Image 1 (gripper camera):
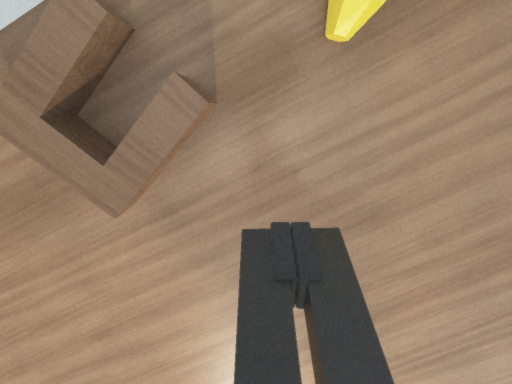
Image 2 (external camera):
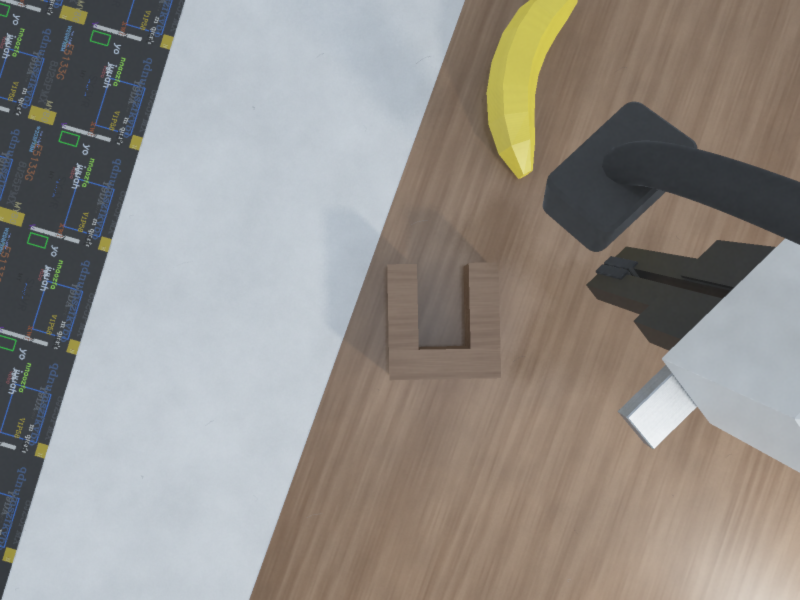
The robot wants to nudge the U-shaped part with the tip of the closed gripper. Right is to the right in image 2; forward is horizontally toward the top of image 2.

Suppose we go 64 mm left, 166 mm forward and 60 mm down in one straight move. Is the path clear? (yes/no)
no
